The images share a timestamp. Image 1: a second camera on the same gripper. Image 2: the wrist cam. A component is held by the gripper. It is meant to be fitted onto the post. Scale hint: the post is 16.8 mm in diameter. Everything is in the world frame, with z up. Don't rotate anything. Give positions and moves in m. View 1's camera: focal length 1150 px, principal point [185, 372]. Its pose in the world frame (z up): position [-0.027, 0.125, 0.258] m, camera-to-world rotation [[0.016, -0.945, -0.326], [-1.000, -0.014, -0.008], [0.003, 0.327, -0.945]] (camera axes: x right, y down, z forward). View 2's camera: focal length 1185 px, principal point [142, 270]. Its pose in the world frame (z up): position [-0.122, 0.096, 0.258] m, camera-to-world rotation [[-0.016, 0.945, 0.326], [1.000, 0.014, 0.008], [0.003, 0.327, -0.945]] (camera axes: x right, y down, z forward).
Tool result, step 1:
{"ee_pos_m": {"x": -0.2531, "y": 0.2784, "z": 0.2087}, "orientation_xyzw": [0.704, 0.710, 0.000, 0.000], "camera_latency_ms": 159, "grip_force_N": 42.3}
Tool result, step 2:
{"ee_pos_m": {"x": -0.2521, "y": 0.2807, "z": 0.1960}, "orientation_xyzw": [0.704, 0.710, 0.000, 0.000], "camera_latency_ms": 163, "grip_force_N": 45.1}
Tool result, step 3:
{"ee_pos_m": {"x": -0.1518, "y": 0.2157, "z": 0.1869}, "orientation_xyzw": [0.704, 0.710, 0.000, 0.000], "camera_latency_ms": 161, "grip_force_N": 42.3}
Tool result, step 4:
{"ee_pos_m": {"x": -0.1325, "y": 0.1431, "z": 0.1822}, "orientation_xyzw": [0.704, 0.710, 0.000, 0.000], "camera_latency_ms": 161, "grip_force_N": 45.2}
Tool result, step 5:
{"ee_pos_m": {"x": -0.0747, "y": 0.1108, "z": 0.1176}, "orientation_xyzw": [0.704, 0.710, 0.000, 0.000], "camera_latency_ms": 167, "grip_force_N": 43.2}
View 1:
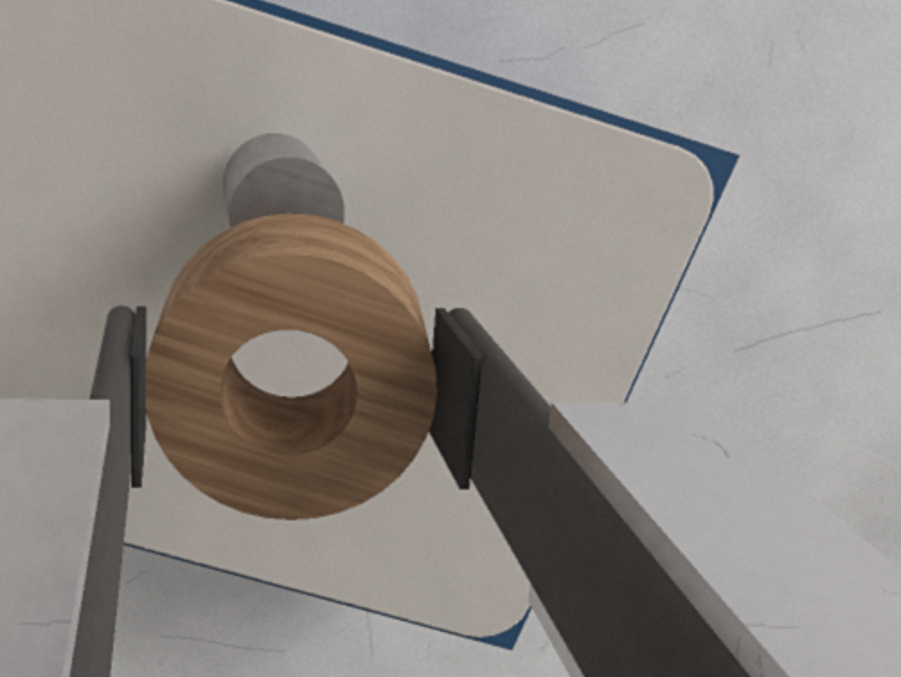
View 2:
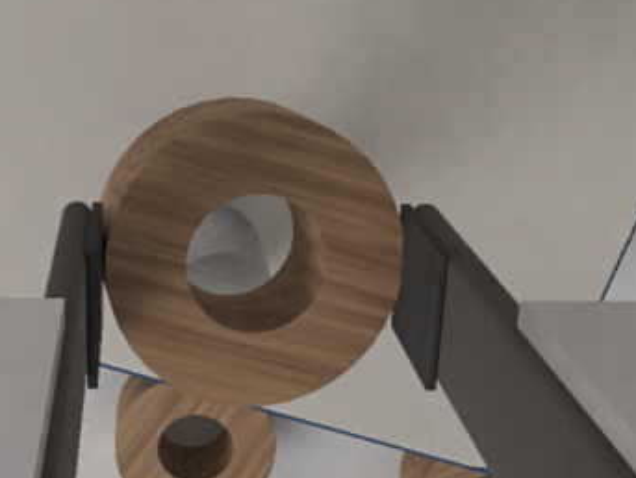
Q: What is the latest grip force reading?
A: 43.2 N

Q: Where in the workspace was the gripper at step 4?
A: {"x": -0.1325, "y": 0.1431, "z": 0.1822}
